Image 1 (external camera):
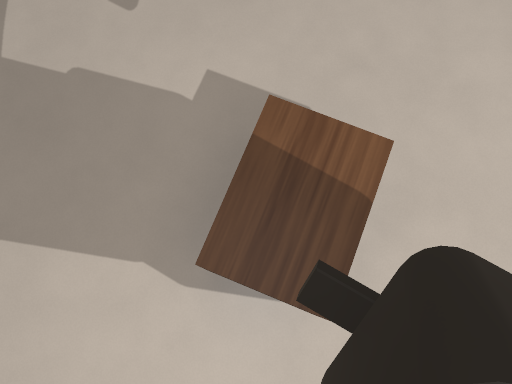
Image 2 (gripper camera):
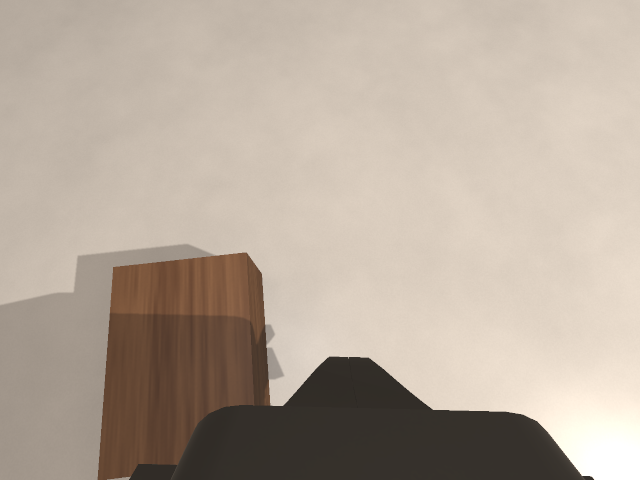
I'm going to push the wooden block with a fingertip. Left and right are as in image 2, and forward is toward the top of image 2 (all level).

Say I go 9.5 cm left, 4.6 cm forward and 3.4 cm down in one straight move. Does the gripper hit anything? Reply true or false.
true
